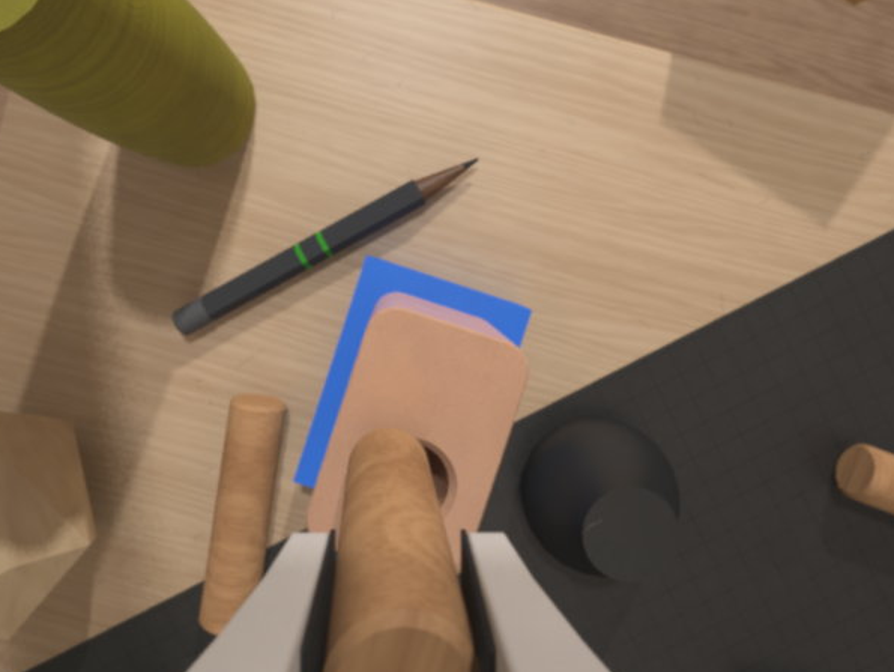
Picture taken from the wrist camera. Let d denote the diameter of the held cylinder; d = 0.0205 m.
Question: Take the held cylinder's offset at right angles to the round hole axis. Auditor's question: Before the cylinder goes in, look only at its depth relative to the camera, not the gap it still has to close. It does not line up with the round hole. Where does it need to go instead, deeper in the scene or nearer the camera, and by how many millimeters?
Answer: Deeper in the scene, 6.1 mm

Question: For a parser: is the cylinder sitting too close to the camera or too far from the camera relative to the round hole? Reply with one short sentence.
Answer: It is too close to the camera.

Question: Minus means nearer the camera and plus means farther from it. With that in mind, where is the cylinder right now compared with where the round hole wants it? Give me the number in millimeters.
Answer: -6.1 mm

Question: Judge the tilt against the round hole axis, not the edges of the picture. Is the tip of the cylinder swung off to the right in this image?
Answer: No.

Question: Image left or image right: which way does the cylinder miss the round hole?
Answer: Image left

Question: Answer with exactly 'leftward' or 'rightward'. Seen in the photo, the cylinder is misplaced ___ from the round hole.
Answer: leftward

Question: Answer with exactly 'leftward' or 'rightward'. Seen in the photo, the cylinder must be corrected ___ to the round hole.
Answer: rightward
